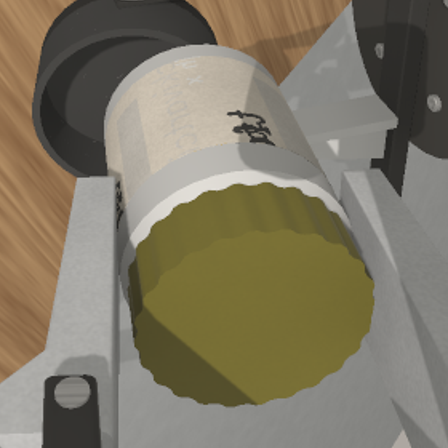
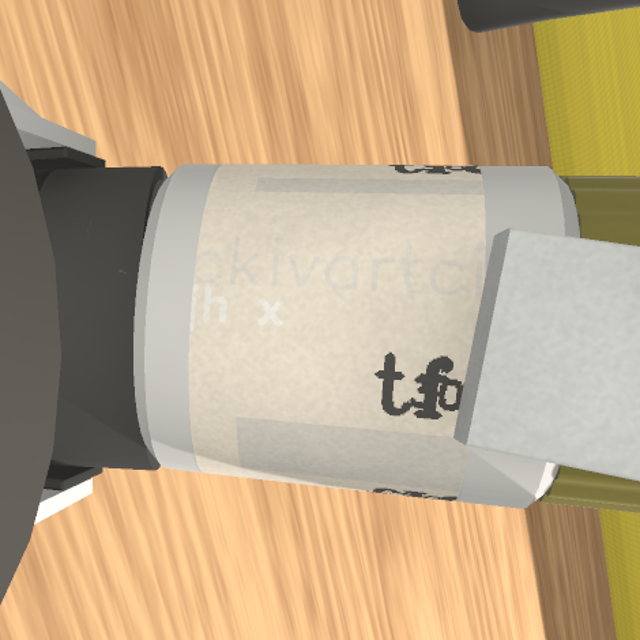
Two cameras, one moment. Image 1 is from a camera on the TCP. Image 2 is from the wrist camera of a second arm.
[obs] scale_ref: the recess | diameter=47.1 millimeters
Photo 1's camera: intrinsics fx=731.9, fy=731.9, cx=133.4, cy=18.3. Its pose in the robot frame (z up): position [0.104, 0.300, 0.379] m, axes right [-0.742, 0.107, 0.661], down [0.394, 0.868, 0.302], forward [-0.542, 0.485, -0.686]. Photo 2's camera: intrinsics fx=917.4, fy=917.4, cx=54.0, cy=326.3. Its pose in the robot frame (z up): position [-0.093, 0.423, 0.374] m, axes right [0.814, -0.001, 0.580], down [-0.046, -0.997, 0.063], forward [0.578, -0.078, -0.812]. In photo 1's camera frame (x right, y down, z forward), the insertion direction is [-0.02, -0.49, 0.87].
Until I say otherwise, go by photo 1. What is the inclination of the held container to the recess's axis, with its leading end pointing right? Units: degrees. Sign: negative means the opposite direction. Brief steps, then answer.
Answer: Leading end at (193, 120)
50 mm back along its center line: (238, 266)
If it were straight, that would be at (216, 276)
The difference has a component of 22.2 px right
At about 5.17 px/mm, that's 22.2 / 5.17 = 4.3 mm
Its tail end leans asin(4.3 / 50) = 5° that way, so its leading end points left
=> -5

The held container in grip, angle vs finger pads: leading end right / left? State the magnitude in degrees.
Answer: 5° left

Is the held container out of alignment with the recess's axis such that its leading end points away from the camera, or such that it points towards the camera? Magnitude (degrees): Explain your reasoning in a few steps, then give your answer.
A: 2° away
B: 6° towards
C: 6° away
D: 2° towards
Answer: Leading end at (193, 120)
50 mm back along its center line: (238, 266)
If it were straight, that would be at (216, 276)
The difference has a component of 7.3 px towards the camera
At about 3.63 px/mm, that's 7.3 / 3.63 = 2.0 mm
Its tail end leans asin(2.0 / 50) = 2° that way, so its leading end points away from the camera
=> A
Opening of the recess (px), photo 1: (131, 114)
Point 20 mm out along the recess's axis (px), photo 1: (133, 165)
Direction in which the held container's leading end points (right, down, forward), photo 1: [-0.10, -0.44, 0.89]
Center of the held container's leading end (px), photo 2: (167, 316)
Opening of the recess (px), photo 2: (161, 318)
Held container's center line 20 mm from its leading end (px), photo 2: (301, 324)
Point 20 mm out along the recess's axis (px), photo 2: (282, 320)
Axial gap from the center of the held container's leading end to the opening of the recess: 2.9 mm
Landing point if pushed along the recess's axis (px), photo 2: (148, 315)
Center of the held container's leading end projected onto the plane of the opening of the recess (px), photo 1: (192, 113)
